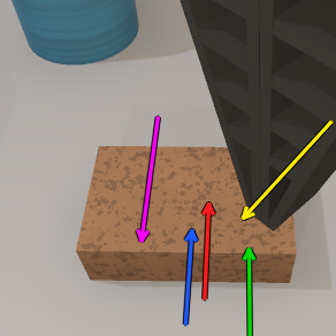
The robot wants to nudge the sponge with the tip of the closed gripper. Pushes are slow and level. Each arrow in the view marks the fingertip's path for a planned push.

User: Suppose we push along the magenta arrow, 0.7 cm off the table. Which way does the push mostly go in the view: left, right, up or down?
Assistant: down

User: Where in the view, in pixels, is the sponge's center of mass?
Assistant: (191, 212)

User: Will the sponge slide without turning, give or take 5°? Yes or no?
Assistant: No
